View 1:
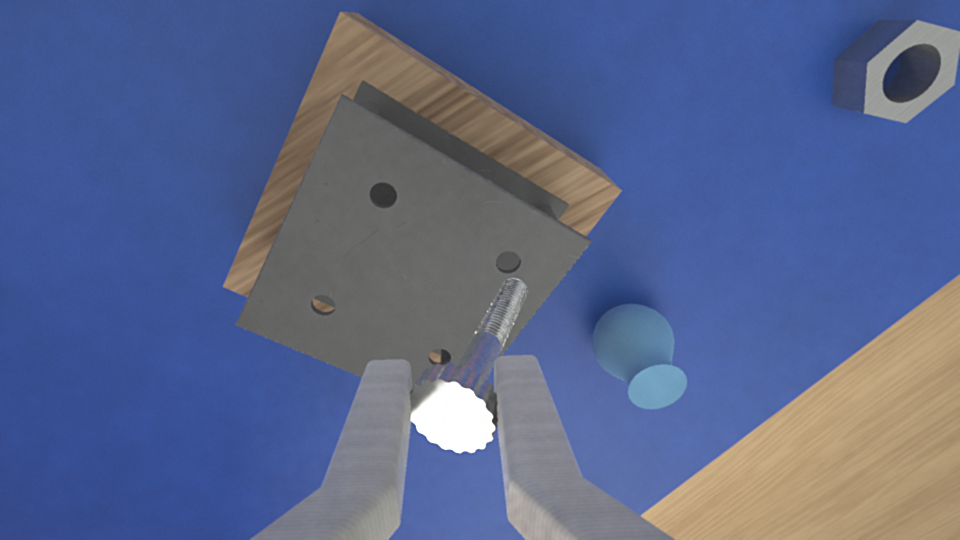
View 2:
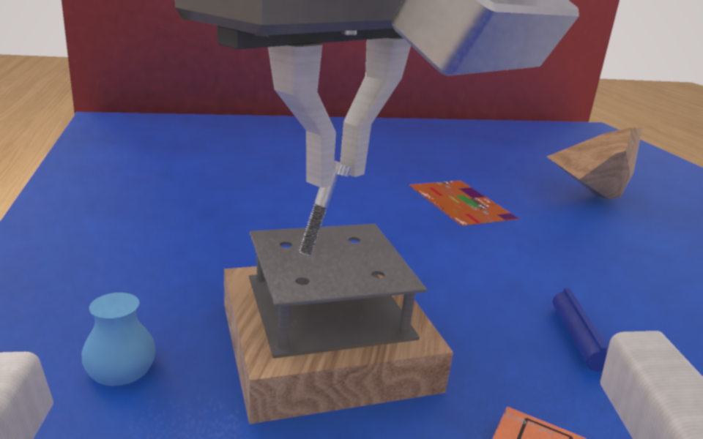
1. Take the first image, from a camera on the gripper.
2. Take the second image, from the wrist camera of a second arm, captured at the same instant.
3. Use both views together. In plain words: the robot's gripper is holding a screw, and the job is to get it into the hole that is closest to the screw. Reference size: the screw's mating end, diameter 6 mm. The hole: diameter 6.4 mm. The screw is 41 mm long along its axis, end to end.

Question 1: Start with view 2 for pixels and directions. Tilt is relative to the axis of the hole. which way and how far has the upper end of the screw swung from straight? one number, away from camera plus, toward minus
+15°

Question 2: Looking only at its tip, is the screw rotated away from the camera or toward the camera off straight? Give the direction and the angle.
Toward the camera, 15°

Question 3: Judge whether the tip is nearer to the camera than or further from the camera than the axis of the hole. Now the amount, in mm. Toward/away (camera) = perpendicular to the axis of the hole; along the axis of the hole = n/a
0 mm

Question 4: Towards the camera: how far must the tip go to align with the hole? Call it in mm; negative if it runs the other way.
0

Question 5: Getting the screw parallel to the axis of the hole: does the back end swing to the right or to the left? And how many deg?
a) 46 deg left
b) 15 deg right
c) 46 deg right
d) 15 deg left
d

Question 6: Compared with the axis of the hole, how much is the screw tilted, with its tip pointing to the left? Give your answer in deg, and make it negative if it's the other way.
15

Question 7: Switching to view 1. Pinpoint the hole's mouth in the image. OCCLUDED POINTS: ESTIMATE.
[508, 262]

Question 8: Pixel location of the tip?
[515, 288]

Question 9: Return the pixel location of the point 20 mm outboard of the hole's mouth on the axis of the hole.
[518, 305]

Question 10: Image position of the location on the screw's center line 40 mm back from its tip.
[451, 412]

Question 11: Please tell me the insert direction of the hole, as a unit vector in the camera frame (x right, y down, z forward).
[-0.04, -0.46, 0.89]

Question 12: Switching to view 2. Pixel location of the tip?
[305, 253]

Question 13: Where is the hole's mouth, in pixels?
[302, 281]

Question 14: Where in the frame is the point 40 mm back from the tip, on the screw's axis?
[334, 164]

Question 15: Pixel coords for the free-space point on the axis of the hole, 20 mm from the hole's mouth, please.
[304, 240]

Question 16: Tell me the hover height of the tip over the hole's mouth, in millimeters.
14 mm

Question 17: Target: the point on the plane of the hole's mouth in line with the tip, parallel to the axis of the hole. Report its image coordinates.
[303, 281]

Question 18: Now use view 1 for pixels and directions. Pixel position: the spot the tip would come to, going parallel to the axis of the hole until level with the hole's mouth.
[508, 260]

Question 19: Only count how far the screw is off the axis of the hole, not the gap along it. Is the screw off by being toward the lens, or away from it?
Toward the lens, 1 mm.

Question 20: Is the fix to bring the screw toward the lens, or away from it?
Away from the lens, 1 mm.
